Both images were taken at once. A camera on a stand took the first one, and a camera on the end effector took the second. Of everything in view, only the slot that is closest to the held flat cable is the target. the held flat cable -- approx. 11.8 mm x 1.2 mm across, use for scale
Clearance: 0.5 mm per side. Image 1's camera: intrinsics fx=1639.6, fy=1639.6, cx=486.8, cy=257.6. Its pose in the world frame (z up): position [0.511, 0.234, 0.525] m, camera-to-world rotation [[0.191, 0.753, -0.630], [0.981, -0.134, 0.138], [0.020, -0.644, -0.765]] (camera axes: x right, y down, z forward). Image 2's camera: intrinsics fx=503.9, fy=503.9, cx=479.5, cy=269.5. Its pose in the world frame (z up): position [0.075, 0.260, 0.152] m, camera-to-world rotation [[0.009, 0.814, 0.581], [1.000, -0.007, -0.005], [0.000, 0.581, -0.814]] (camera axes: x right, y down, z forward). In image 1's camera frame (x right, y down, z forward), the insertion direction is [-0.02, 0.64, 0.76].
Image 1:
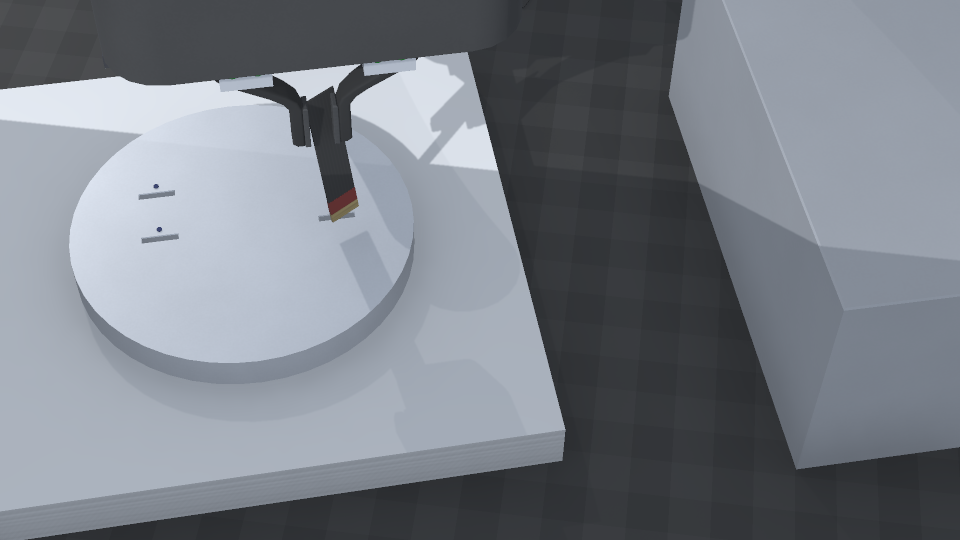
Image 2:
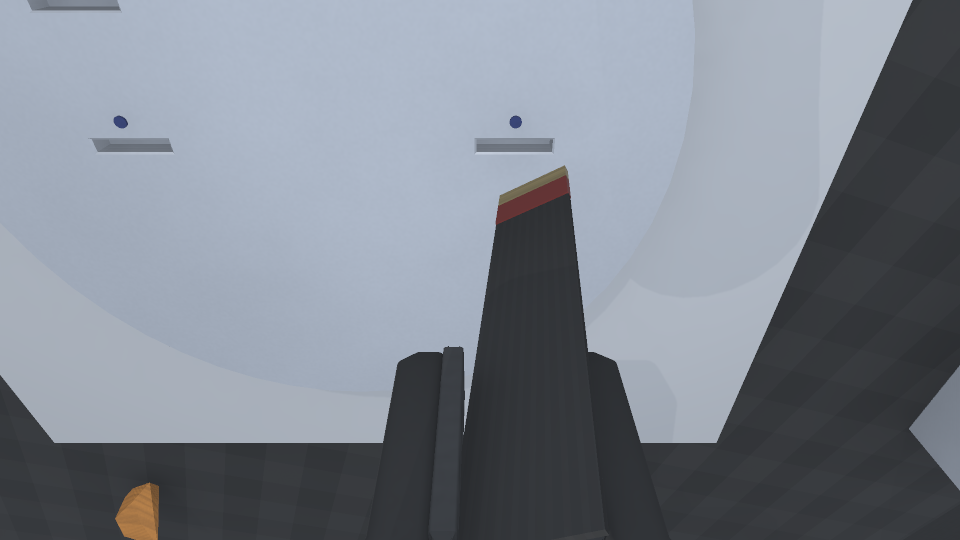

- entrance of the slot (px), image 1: [336, 216]
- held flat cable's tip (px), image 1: [345, 213]
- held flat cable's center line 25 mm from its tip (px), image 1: [334, 165]
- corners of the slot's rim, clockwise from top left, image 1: [318, 216], [353, 212], [354, 216], [319, 220]
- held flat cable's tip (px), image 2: [533, 183]
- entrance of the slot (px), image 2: [514, 146]
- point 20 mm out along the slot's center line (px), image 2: [522, 202]
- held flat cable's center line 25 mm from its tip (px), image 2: [530, 266]
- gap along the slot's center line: 5.7 mm
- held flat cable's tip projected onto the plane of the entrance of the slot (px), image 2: [530, 169]
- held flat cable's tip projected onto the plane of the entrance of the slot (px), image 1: [345, 223]
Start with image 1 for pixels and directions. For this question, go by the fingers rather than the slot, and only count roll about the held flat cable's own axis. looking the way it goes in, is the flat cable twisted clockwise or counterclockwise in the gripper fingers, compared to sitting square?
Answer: counterclockwise
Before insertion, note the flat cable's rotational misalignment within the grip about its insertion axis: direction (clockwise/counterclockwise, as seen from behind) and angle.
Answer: Counterclockwise, 29°
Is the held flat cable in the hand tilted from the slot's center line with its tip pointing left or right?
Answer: right
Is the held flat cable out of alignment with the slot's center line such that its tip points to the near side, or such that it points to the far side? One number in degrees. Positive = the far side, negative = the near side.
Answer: -2
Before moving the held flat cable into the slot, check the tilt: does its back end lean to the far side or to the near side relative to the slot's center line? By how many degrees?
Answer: 2 degrees to the far side
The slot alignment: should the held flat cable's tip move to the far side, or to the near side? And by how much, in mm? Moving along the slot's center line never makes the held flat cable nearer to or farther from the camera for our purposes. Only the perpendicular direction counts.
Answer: 3.9 mm to the far side
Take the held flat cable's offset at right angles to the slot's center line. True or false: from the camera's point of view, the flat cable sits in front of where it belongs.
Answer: True
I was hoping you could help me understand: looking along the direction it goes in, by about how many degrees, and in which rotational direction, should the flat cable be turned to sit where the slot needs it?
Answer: 29° clockwise
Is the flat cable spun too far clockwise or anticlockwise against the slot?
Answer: anticlockwise
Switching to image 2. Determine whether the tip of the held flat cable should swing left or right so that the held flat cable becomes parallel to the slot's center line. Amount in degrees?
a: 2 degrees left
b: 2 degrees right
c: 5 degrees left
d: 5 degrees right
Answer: c
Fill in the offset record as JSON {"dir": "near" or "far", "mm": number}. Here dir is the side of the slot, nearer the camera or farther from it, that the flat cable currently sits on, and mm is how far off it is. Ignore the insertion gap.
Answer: {"dir": "far", "mm": 4.7}
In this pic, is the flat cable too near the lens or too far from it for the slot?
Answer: Too far
